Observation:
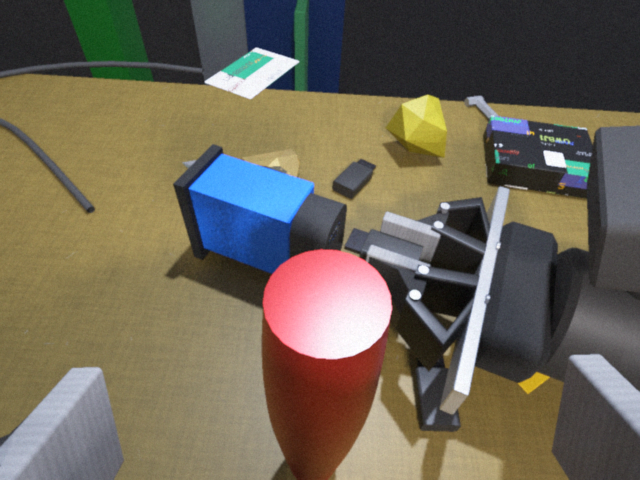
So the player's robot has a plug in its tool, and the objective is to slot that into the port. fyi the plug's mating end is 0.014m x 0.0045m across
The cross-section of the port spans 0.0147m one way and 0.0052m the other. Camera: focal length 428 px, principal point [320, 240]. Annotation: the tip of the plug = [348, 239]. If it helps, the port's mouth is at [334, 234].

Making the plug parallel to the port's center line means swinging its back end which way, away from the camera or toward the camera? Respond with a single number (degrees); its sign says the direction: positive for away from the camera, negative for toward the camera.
0
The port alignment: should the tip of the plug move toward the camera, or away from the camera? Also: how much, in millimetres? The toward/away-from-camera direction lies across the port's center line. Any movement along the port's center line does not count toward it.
Can't tell exactly from this view: somewhere between 7.0 mm toward and 5.0 mm away. A closer look or another angle would help.
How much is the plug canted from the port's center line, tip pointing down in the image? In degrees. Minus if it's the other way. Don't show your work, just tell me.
0
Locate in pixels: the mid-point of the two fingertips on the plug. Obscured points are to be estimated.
[373, 247]
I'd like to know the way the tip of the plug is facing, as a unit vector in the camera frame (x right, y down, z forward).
[-0.92, -0.32, 0.23]
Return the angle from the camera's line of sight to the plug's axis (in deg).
80
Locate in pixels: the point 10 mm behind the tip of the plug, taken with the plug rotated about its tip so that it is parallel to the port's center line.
[366, 245]
